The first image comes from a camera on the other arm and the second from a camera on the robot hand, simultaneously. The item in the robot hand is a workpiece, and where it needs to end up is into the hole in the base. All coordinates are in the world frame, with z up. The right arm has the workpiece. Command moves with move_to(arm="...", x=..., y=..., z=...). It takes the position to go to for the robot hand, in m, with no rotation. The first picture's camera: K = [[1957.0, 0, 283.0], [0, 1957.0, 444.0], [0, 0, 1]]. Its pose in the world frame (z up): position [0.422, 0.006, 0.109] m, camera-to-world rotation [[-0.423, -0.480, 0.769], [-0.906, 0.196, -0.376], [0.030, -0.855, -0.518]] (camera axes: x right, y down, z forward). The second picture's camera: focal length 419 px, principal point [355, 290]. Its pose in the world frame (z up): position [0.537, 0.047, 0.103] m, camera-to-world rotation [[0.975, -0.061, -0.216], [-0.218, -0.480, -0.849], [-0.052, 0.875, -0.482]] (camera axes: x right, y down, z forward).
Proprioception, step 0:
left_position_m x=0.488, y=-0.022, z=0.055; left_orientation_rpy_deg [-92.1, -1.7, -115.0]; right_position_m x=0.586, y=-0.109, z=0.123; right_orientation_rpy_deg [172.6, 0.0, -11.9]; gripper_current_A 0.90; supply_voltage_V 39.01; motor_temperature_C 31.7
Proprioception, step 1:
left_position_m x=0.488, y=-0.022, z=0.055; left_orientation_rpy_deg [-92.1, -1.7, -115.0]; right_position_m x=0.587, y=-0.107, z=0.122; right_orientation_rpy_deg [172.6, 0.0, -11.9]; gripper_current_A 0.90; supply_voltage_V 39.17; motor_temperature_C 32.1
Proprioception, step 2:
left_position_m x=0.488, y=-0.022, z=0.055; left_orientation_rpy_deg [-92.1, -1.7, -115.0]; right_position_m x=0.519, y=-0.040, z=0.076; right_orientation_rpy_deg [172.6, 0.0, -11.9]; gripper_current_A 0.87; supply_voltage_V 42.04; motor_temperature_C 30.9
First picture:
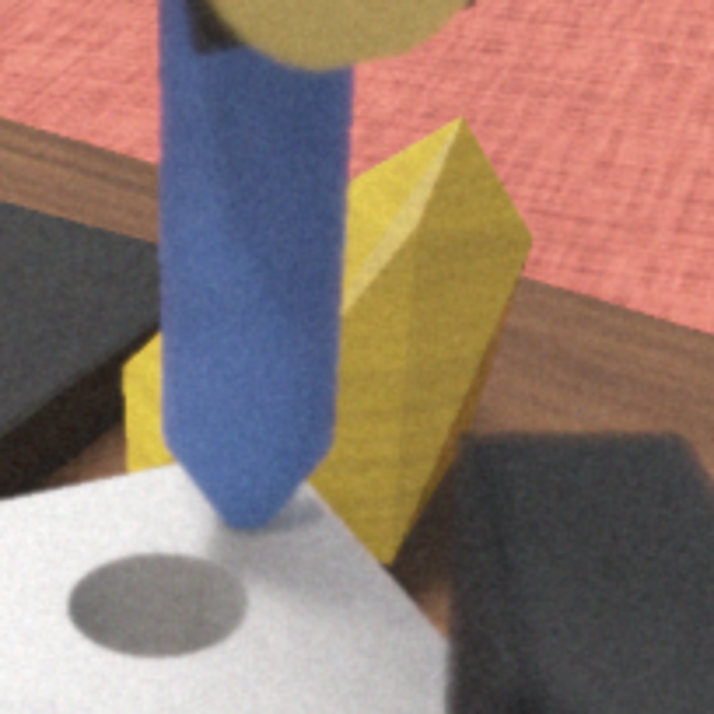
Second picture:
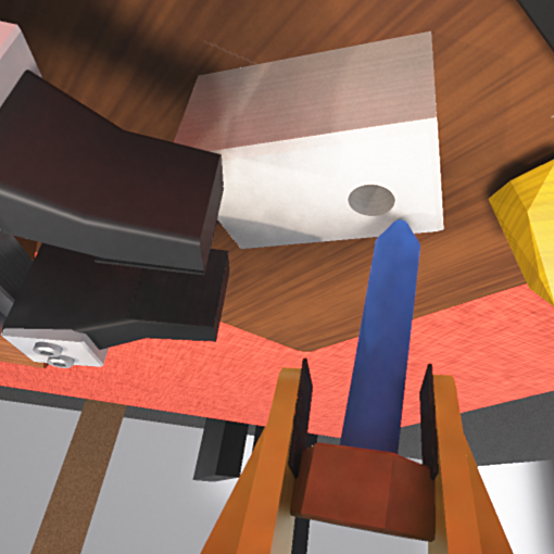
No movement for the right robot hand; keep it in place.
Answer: move_to(arm="right", x=0.519, y=-0.040, z=0.076)
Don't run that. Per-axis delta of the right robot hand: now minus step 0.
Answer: x=-0.067, y=0.069, z=-0.047
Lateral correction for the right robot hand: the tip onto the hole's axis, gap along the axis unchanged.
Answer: move_to(arm="right", x=0.513, y=-0.031, z=0.076)
